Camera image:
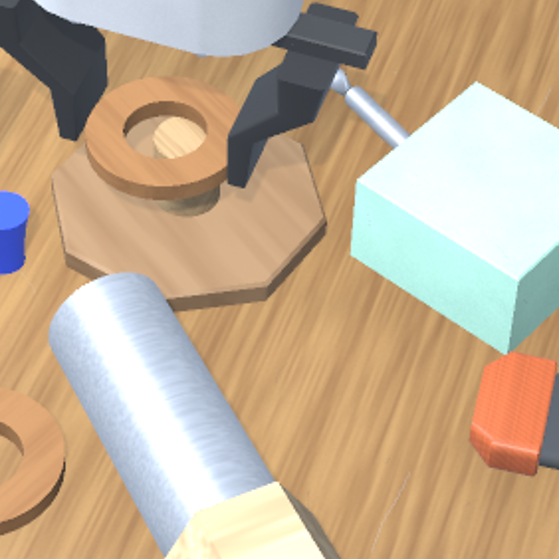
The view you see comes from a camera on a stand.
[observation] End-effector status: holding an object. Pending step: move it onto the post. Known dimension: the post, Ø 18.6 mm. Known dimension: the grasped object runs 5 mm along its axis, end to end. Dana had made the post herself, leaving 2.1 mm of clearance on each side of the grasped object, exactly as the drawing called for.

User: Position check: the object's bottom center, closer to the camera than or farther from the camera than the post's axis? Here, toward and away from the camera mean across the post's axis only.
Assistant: closer
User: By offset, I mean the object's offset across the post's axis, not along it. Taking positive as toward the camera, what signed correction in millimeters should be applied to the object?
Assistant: -3.4 mm
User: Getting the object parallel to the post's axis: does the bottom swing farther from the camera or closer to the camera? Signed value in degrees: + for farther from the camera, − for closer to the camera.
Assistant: 1
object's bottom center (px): (165, 144)
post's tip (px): (187, 138)
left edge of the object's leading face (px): (86, 144)
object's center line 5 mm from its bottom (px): (165, 130)
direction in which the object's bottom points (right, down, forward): [0.01, 0.79, 0.62]
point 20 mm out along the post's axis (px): (189, 84)
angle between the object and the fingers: 5 deg
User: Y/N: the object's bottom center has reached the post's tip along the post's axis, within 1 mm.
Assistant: yes
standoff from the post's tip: 0.9 mm
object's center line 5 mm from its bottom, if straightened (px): (166, 131)
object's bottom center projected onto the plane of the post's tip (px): (165, 146)
